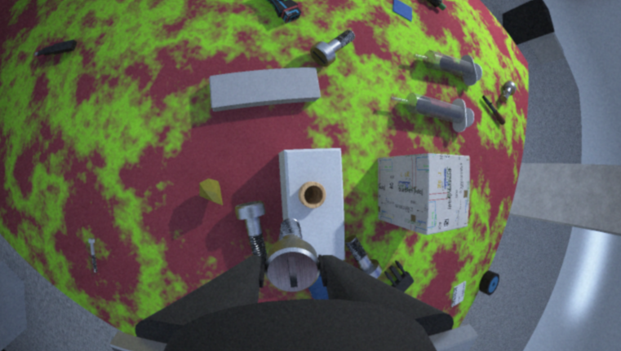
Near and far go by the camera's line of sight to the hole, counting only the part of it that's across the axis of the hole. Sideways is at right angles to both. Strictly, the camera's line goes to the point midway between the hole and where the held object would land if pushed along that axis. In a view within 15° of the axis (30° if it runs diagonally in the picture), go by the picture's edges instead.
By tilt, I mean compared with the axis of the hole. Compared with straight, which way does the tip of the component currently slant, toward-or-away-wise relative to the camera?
Away from the camera
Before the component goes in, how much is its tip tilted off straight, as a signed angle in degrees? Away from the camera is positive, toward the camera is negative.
+2°
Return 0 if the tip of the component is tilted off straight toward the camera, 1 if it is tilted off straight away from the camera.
1
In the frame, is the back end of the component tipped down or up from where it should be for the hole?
down
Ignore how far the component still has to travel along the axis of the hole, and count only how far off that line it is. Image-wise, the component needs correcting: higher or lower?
Higher
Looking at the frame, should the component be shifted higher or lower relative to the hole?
Higher
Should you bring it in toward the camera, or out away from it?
Out away from it
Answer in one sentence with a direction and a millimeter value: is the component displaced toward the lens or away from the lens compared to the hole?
It is displaced 10.0 mm toward the lens.
